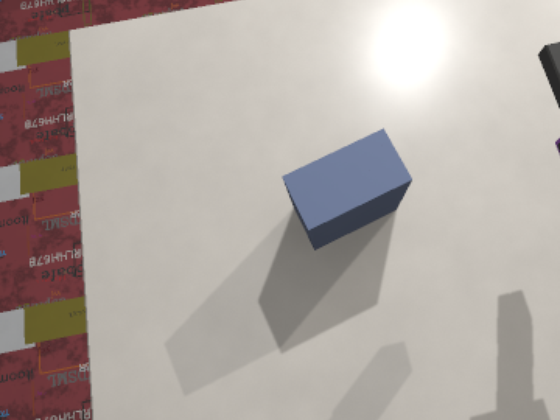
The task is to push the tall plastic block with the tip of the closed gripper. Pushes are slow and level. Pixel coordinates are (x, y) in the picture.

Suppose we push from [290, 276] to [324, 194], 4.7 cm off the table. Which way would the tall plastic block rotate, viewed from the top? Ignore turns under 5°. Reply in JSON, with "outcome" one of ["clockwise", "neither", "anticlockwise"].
{"outcome": "clockwise"}
